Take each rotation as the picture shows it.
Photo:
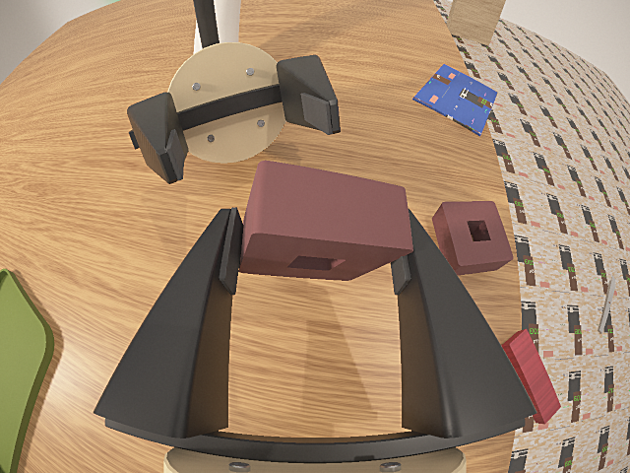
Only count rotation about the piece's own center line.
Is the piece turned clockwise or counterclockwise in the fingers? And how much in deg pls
19° clockwise

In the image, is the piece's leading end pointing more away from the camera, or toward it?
away

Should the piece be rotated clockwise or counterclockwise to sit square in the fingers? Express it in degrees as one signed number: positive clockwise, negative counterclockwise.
-19
